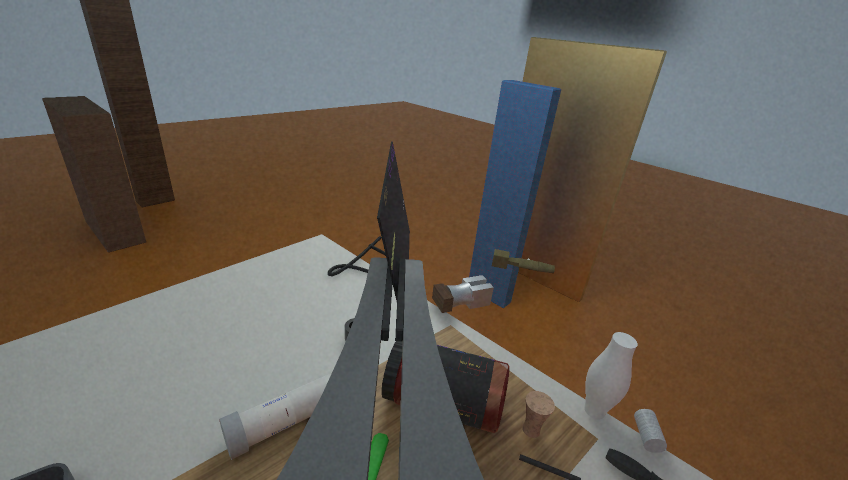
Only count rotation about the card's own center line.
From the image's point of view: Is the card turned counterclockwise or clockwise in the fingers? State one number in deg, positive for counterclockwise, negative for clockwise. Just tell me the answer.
13
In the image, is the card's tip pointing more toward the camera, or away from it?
away
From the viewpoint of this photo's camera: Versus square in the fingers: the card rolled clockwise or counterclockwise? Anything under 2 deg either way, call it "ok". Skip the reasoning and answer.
counterclockwise
